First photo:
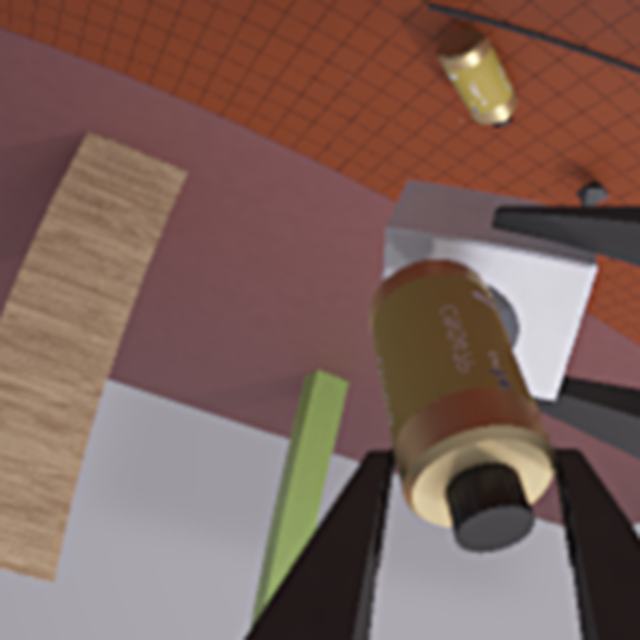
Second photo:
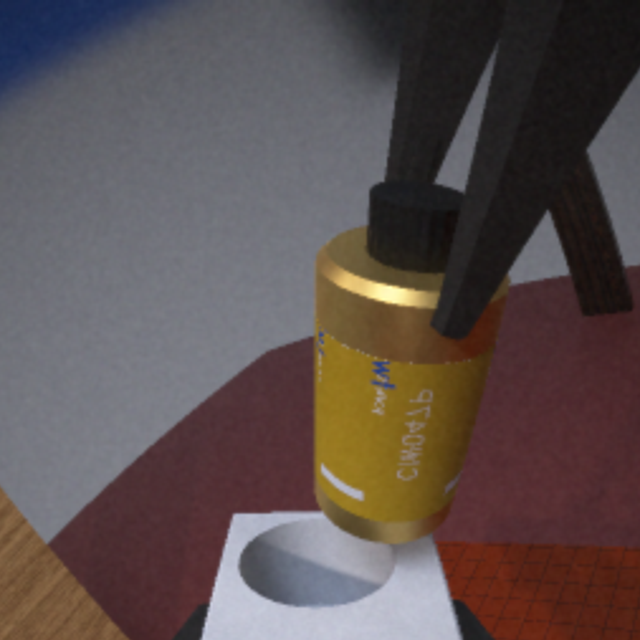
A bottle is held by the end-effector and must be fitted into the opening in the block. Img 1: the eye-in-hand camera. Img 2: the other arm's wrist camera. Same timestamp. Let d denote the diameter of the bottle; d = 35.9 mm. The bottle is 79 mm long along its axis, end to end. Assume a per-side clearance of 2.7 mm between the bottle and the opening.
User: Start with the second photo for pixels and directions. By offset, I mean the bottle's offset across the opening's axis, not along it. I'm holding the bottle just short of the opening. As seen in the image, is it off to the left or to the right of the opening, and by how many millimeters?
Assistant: To the right, 17 mm

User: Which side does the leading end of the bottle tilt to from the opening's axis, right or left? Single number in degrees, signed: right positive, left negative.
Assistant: -2

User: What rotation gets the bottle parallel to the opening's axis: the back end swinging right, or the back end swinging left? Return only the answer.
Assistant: Left

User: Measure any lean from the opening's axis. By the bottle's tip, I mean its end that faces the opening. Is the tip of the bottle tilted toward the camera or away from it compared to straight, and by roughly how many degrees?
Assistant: Away from the camera, 20°

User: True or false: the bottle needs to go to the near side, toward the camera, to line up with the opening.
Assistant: True

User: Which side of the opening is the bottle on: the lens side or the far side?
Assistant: the far side
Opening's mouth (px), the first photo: [457, 326]
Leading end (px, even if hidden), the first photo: [429, 305]
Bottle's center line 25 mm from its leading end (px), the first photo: [445, 361]
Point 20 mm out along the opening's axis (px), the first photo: [448, 366]
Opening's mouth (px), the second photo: [316, 558]
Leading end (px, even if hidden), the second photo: [383, 493]
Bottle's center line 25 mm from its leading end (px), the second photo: [393, 421]
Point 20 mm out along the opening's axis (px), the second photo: [314, 490]
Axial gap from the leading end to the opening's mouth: 14 mm
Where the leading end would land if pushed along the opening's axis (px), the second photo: [381, 540]
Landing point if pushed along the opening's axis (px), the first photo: [437, 278]

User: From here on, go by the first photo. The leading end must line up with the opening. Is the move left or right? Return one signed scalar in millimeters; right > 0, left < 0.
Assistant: 10

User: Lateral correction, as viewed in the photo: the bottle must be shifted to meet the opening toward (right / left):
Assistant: Right
